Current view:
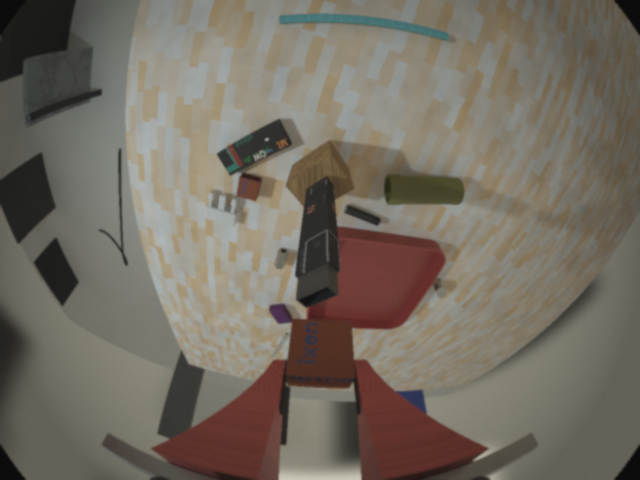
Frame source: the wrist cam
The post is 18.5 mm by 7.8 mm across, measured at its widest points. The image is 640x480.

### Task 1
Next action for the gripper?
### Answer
Roll the grasped workpiece 38 deg counterclockwise, as seen from its rear end. Move the grasped workpiece 2.1 mm left. Then guide it straight on.
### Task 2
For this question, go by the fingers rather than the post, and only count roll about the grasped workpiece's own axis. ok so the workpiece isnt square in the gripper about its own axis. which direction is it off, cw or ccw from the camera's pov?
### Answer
cw
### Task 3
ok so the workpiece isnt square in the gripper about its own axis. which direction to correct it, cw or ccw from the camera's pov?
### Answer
ccw
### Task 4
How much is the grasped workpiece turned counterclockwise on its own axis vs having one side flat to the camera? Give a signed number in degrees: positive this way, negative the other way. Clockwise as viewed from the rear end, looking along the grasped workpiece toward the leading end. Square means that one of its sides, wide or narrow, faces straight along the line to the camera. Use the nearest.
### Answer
-3
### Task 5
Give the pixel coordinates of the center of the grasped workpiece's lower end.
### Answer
(321, 328)
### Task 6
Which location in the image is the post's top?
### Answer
(316, 297)
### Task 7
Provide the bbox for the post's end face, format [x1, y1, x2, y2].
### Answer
[295, 285, 338, 308]
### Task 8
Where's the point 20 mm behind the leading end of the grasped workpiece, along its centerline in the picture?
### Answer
(319, 373)
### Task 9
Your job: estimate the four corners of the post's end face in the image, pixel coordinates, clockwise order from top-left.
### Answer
(295, 300), (329, 285), (338, 294), (305, 308)
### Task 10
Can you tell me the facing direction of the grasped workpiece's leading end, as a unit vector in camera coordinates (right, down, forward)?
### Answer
[0.03, -0.60, 0.80]
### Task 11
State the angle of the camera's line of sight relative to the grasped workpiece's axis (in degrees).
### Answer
58 deg
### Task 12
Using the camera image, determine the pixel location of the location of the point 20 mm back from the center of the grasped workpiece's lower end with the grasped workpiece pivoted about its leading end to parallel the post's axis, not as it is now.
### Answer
(320, 373)
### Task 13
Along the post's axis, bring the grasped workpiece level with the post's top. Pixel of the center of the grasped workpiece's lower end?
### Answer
(321, 297)
